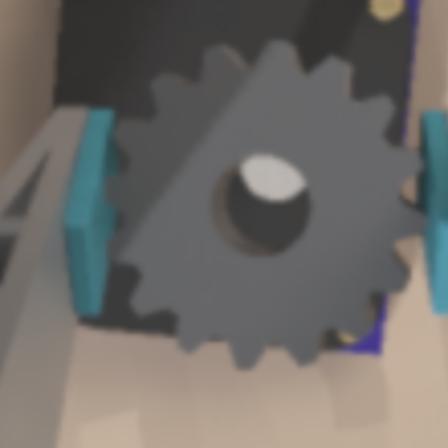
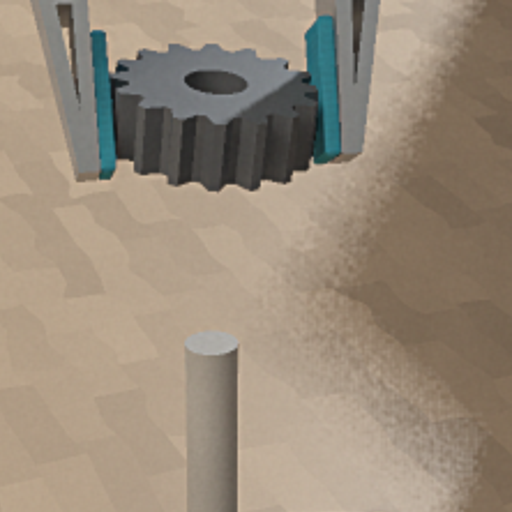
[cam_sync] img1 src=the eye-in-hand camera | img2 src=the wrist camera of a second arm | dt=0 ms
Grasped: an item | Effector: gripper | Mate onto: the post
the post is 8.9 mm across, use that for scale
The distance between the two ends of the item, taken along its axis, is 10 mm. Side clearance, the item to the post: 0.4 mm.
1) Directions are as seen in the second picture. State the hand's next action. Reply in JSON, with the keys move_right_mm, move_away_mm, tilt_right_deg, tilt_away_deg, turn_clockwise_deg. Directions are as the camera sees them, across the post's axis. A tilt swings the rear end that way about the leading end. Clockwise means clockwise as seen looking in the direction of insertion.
{"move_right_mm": 0.1, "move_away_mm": -0.8, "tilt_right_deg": -6, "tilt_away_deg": 2, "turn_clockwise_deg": 0}
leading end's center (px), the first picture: [271, 200]
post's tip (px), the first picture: [276, 165]
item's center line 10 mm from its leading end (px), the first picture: [260, 206]
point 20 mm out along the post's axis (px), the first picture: [273, 180]
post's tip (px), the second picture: [211, 342]
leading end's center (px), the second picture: [209, 147]
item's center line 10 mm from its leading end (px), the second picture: [215, 83]
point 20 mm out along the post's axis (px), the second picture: [210, 227]
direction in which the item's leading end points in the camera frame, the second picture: [-0.07, 0.77, 0.63]
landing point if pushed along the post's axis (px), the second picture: [210, 340]
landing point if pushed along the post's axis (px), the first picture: [276, 171]
